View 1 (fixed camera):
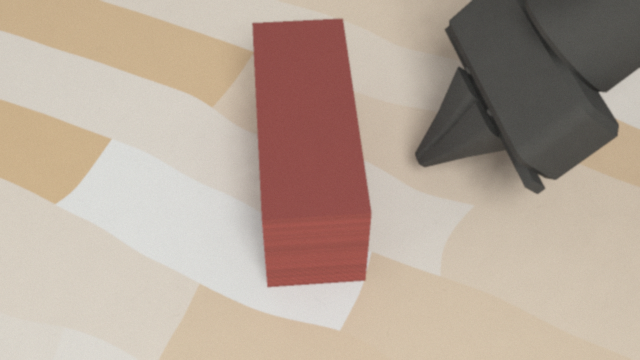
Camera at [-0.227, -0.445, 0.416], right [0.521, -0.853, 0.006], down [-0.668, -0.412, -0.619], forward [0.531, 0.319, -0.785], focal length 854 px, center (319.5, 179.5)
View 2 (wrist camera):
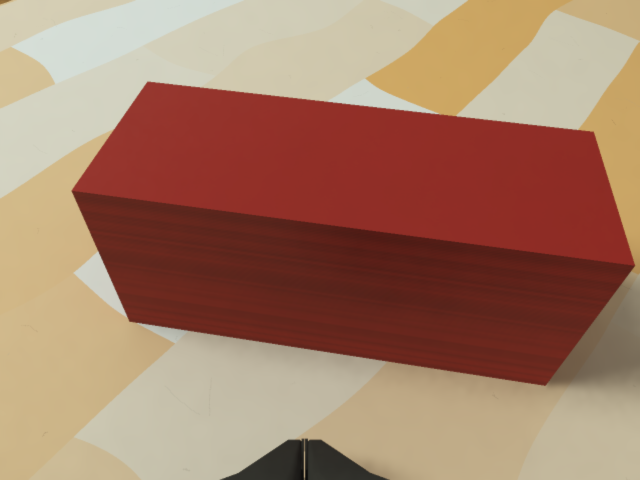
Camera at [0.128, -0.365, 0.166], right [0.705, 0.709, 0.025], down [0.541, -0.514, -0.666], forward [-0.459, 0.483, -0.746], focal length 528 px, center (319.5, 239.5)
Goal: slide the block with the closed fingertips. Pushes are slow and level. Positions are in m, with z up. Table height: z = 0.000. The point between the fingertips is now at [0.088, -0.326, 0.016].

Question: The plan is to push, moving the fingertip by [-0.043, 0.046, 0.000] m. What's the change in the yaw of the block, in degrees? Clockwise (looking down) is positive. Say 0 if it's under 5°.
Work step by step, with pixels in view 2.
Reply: The push goes from [304, 448] to [314, 272].
In view 2, it goes mostly up.
The center of mass is at [345, 233]. Projected to the push's height, it's at [343, 263].
The push's line passes left of the center of mass.
Pushing up, left of the center of mass, turns it clockwise.
Answer: 9

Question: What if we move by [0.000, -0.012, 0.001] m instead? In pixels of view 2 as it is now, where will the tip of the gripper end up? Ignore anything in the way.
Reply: [271, 478]
